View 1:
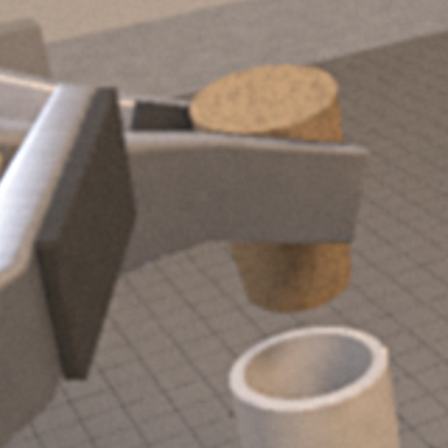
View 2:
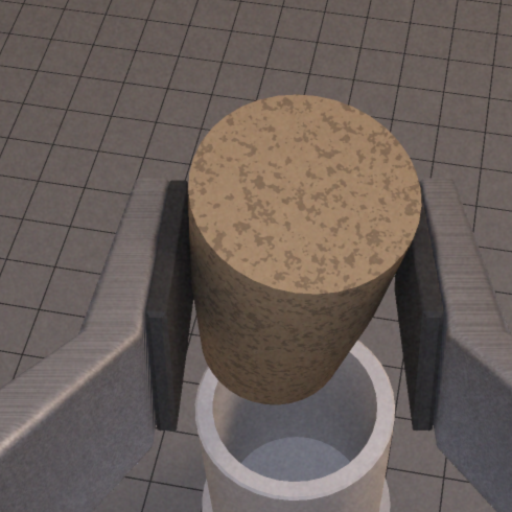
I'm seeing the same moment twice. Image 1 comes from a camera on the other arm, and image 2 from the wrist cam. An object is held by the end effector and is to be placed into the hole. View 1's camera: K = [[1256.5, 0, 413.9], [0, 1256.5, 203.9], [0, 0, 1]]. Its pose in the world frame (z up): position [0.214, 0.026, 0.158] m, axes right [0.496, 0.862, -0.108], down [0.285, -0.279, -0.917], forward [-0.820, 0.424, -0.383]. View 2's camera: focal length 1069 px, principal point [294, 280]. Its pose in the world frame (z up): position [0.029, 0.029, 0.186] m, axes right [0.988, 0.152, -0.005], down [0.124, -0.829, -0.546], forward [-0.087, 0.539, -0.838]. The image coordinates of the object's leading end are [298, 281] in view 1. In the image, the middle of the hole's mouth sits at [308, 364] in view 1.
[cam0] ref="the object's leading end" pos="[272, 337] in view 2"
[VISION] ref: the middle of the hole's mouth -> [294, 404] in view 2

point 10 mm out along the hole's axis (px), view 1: [300, 318]
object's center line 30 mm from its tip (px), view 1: [272, 140]
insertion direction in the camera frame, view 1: [0.11, 0.92, 0.38]
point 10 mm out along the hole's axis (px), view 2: [294, 372]
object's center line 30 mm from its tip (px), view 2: [297, 229]
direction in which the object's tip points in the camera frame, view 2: [-0.11, 0.46, 0.88]
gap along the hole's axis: 15.8 mm
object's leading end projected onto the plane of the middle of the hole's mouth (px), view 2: [274, 389]
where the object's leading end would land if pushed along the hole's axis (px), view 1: [310, 354]
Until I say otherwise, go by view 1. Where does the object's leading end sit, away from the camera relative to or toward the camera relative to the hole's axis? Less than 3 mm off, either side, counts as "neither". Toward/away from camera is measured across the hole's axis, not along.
away
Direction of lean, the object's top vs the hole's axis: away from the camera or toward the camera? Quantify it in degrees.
toward, 8 deg
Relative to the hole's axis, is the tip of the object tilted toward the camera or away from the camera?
away
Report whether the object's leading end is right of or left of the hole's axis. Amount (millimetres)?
right, 0.6 mm
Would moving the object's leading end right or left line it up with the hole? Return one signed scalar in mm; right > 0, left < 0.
-0.6
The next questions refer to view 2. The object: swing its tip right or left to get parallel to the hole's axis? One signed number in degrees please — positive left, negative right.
-7
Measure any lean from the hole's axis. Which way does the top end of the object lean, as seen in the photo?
Right
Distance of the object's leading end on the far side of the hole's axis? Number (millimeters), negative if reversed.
2.6
